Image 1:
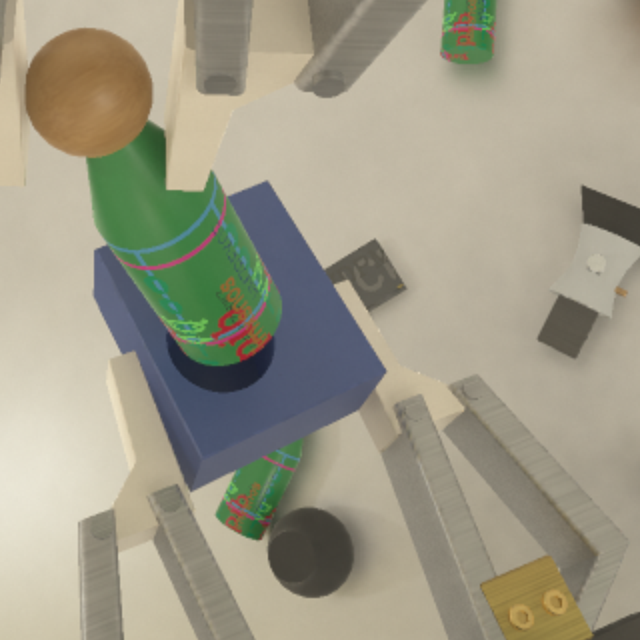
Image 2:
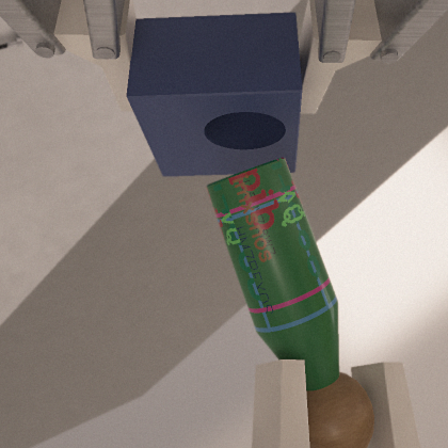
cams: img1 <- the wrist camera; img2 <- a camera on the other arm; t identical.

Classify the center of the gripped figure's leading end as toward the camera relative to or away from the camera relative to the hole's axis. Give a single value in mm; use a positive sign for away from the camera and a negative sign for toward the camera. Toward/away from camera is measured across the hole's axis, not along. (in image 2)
-0.1
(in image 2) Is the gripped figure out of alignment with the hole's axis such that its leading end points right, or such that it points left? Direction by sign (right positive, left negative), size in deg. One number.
-19
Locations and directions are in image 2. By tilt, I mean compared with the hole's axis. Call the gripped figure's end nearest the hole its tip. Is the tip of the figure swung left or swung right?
It's swung left.
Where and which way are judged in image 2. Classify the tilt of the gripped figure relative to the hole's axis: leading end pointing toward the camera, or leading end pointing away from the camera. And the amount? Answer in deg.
22 degrees toward
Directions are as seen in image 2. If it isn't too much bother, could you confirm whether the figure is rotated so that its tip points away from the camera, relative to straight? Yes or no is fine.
No
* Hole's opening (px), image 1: [220, 340]
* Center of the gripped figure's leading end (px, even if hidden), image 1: [228, 317]
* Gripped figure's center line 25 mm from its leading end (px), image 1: [184, 245]
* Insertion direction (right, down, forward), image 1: [-0.07, 0.52, 0.85]
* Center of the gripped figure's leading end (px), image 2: [245, 171]
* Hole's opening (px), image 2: [244, 132]
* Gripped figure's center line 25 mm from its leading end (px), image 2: [276, 258]
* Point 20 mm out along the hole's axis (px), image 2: [246, 197]
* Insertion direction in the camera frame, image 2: [-0.02, -0.86, 0.52]
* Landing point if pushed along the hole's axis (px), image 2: [244, 131]
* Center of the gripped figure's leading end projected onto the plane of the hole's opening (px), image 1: [221, 340]
